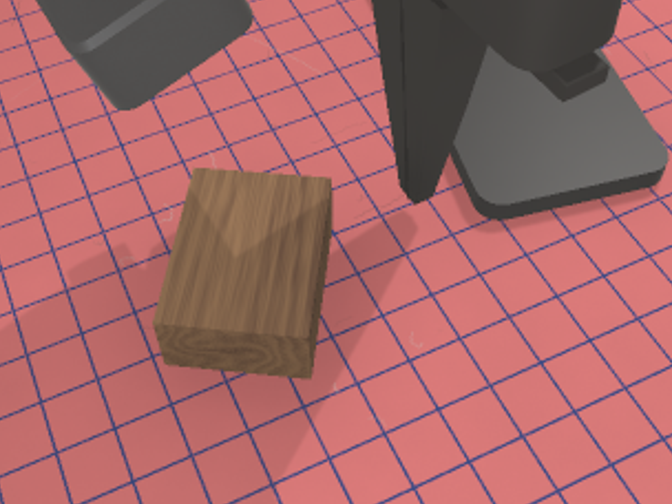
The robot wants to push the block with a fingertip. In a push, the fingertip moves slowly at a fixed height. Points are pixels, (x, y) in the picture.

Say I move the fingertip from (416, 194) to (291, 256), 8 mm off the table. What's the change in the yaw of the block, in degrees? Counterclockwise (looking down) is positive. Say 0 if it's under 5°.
19
